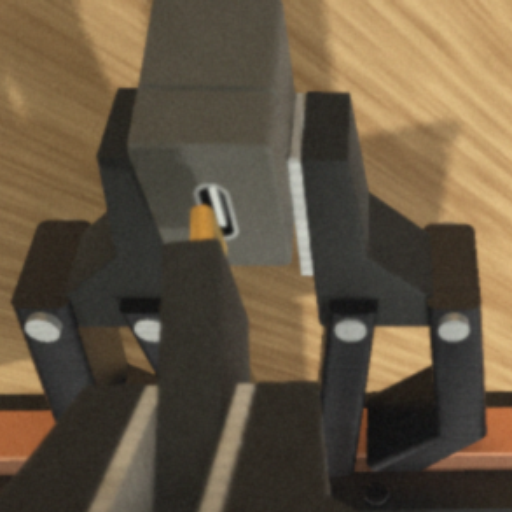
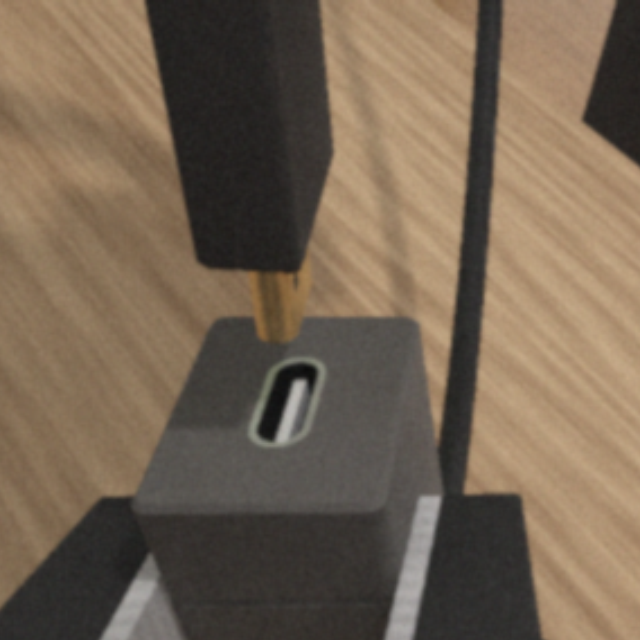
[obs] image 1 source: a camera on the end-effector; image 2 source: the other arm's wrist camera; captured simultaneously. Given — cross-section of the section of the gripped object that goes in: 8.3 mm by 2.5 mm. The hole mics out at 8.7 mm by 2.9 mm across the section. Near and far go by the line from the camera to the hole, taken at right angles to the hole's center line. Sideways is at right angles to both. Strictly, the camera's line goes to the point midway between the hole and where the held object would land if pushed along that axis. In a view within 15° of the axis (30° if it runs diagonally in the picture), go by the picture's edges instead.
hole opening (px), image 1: (216, 212)
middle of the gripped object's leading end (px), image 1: (209, 228)
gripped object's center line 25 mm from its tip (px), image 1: (207, 435)
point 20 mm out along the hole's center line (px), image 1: (200, 363)
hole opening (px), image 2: (288, 400)
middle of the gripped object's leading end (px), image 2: (286, 309)
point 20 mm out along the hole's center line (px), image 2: (212, 99)
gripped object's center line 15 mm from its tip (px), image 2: (253, 77)
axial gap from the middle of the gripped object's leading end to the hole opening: 4.9 mm
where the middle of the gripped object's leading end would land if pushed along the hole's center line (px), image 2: (300, 371)
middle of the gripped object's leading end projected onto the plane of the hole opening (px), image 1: (213, 193)

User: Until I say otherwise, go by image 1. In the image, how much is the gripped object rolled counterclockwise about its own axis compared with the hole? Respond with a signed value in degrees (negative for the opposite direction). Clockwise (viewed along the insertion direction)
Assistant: 2

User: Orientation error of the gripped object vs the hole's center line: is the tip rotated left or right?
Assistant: left

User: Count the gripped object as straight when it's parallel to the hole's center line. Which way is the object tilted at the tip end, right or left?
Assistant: Left

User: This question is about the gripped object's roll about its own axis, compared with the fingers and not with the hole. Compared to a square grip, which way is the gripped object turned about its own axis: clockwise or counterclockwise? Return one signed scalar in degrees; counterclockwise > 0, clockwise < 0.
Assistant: 0

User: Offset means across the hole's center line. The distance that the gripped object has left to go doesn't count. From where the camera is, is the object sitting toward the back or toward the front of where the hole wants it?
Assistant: front

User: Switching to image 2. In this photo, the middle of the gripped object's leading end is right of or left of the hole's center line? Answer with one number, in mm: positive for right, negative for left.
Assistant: 1.2
